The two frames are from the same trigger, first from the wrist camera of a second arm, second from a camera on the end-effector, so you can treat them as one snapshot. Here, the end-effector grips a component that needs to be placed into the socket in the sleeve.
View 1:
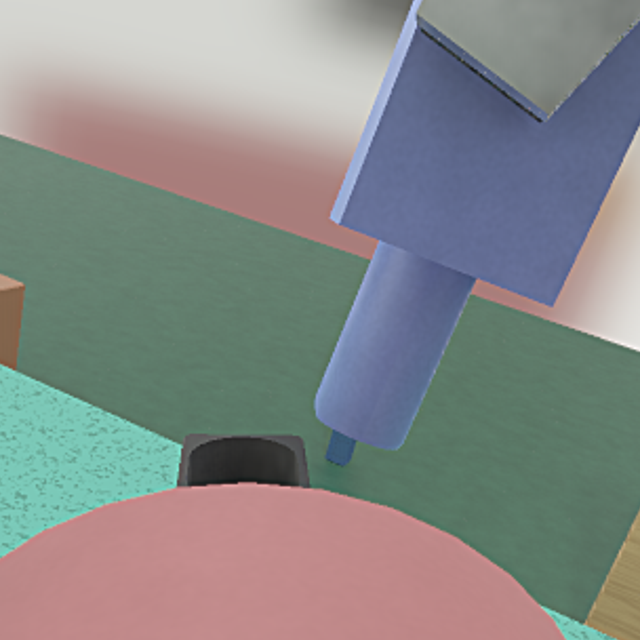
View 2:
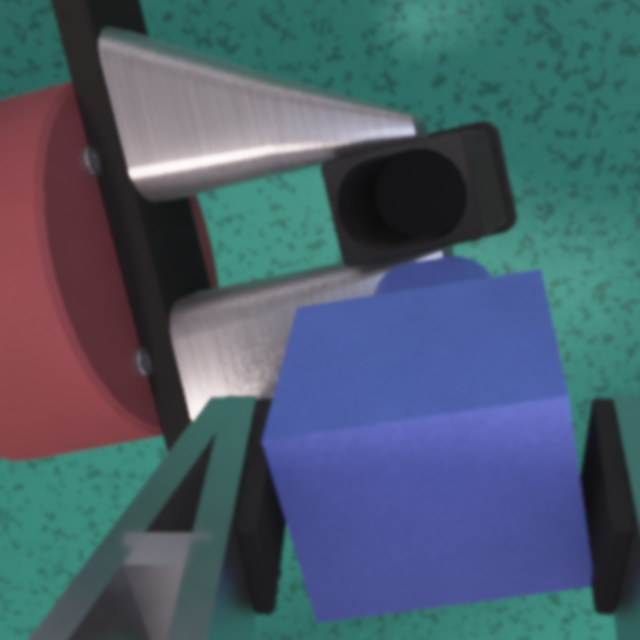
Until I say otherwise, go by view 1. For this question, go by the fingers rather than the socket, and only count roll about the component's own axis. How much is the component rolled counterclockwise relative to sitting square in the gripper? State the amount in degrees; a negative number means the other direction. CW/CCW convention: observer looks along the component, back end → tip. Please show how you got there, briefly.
Across its tip, its midline runs from x=315, y=409 to x=396, y=440
Square in the fingers, that would run from x=315, y=408 to x=396, y=442
So it's rolled about 10° counterclockwise
=> 10
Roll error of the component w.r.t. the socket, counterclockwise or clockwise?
clockwise
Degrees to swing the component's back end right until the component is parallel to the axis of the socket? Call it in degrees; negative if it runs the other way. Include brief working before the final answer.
Tip at x=355, y=425
30 mm back along its center line: x=450, y=202
If it were straight, that would be at x=373, y=189
The difference has a component of 82.4 px right
At about 8.41 px/mm, that's 82.4 / 8.41 = 9.8 mm
Its back end leans asin(9.8 / 30) = 19° that way, so its tip points left
=> -19
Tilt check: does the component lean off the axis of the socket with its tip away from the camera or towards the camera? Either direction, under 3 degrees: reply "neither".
towards
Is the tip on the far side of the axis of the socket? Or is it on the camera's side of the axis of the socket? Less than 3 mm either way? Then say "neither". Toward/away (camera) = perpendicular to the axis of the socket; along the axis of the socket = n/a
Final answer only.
far side
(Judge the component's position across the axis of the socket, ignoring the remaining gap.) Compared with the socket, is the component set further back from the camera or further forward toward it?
Further back
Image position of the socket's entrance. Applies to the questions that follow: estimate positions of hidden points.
x=243, y=468
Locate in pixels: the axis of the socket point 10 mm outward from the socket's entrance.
x=244, y=396
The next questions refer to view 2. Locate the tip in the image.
x=434, y=293
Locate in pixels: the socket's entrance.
x=400, y=200
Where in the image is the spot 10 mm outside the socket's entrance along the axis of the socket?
x=384, y=205
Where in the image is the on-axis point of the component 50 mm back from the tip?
x=434, y=502
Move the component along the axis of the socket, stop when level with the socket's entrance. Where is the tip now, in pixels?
x=441, y=288
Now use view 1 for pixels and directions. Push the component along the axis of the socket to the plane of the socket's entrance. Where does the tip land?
x=353, y=459
